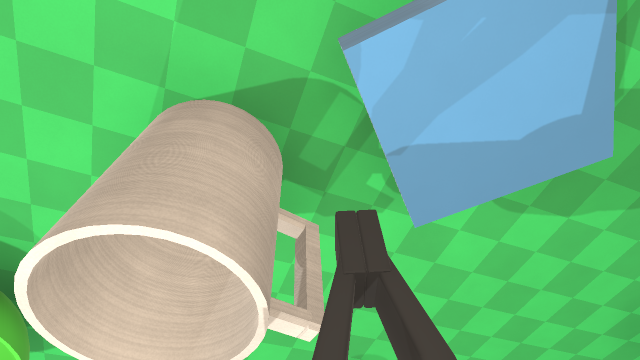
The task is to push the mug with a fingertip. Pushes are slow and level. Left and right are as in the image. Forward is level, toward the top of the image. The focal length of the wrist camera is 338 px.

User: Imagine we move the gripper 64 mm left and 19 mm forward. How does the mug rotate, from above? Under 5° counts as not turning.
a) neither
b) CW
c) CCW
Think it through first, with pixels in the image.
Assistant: The push goes from (354, 229) to (198, 197).
In the image, it goes mostly left.
The center of mass is at (206, 216). Projected to the push's height, it's at (196, 243).
The push's line passes above the center of mass.
Pushing left, above the center of mass, turns it counterclockwise.
Answer: c

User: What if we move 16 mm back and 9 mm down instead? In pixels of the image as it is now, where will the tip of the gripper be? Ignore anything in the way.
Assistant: (349, 241)

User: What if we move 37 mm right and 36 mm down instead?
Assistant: (415, 182)

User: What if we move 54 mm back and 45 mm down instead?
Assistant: (340, 247)

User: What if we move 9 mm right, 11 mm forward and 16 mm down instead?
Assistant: (371, 188)

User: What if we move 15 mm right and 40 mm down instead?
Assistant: (371, 179)

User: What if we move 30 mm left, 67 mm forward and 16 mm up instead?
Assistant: (272, 93)
